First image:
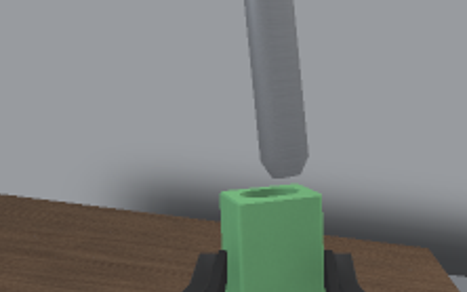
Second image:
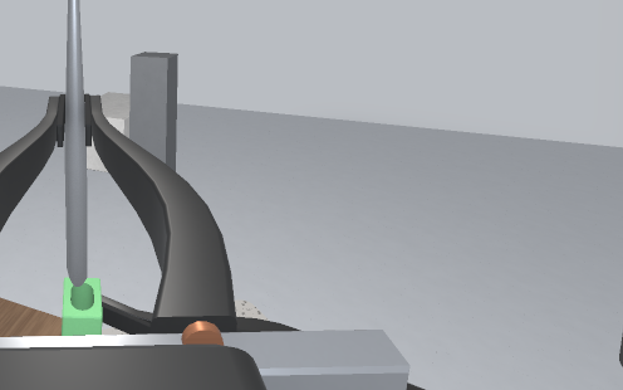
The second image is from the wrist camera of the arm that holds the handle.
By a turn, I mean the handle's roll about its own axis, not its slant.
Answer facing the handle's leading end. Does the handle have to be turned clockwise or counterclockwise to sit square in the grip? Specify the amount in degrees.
13° counterclockwise
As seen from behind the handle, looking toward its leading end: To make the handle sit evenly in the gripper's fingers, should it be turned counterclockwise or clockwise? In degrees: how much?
13° clockwise
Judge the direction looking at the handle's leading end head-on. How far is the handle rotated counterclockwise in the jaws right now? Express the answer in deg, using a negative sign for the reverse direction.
-13
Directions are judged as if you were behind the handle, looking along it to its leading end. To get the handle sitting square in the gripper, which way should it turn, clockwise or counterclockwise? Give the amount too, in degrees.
13° clockwise
